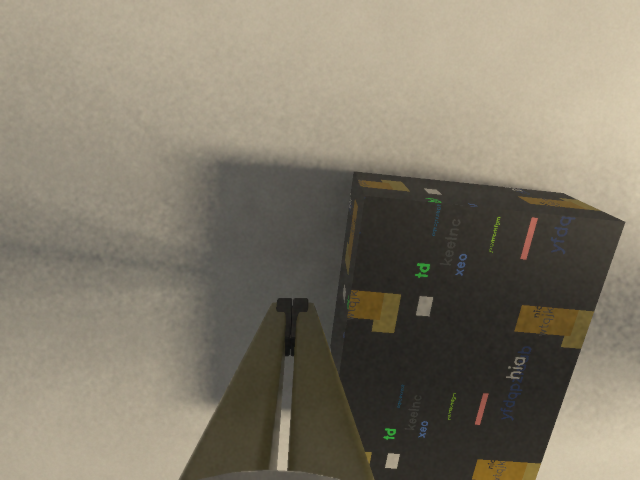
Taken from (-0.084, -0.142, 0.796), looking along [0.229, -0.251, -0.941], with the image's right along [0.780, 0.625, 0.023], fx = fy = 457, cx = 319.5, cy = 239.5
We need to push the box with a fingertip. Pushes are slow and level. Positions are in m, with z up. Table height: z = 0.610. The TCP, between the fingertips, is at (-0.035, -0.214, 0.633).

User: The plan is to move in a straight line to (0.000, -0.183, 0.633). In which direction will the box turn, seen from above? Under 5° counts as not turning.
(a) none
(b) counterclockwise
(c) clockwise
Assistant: c

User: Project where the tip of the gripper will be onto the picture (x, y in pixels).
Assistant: (409, 300)

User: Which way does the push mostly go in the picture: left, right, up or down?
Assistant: right

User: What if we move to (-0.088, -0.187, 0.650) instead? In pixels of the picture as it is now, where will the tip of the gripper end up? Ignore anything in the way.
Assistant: (211, 181)
